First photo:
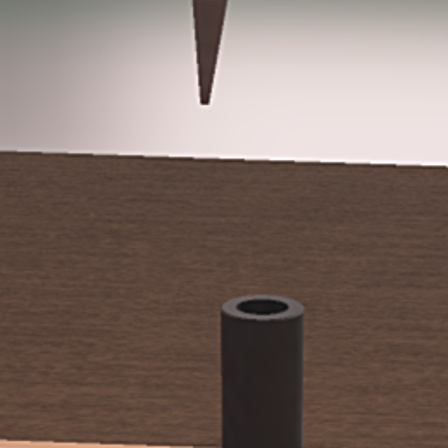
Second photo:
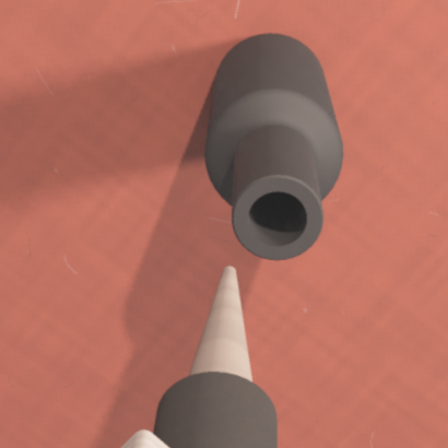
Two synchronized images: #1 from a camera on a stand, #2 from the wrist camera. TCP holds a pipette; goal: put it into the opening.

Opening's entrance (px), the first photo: (262, 306)
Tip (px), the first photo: (204, 103)
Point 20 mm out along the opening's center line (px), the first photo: (262, 213)
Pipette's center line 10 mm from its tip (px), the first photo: (207, 55)
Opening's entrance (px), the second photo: (277, 219)
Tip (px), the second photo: (229, 271)
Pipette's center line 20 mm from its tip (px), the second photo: (222, 353)
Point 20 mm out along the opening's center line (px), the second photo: (280, 262)
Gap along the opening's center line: 42.2 mm
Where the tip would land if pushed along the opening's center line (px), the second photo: (234, 177)
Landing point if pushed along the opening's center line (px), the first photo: (206, 304)
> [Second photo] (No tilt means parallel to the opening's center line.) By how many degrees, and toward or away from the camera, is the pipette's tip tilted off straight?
8 degrees, toward the camera.
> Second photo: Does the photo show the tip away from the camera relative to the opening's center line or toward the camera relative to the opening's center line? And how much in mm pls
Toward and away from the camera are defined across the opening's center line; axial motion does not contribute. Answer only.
8.5 mm toward
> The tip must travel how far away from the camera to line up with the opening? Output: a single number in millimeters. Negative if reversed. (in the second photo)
8.5
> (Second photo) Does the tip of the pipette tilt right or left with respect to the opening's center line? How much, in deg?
2° right
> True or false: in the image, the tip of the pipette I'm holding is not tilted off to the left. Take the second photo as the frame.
True
